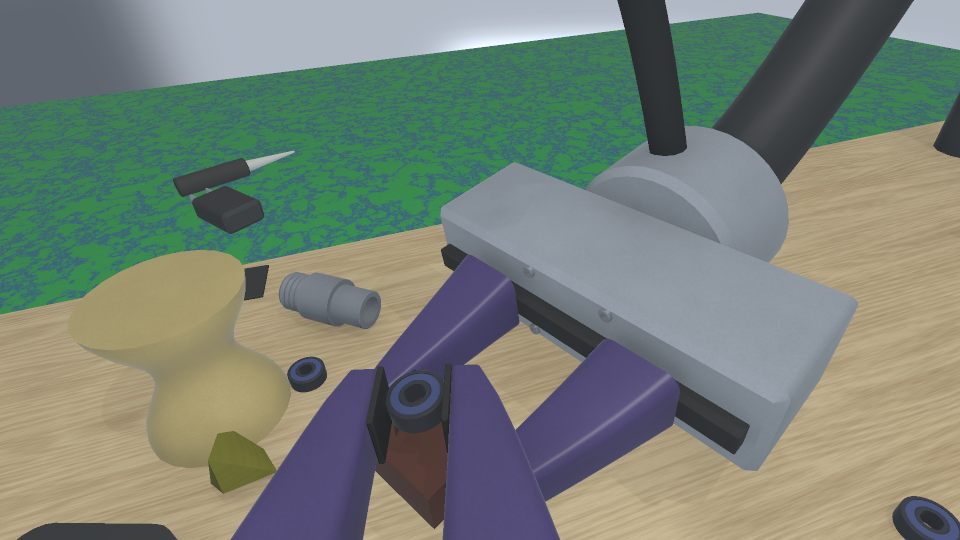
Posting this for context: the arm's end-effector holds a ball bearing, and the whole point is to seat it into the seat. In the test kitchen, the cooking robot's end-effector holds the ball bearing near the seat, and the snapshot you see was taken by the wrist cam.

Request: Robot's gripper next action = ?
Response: Swing the ball bearing's tail end 6 degrees right and 2 degrees towards the camera, pivoting on its leading end. Shift the ball bearing 5.0 mm away from the camera. Then guide it straight in.
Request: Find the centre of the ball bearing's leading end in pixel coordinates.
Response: [420, 407]
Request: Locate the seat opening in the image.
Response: [422, 421]
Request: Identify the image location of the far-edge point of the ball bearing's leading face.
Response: [416, 385]
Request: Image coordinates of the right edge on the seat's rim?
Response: [451, 414]
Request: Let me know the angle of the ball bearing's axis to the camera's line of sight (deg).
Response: 42 degrees
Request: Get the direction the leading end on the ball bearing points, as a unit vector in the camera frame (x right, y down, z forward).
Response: [0.18, 0.80, 0.58]
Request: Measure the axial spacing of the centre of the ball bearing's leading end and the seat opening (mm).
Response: 13.0 mm
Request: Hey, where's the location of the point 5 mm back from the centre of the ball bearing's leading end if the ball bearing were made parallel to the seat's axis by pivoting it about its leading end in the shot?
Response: [418, 395]
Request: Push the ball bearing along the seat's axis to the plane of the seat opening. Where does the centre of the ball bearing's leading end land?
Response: [426, 435]
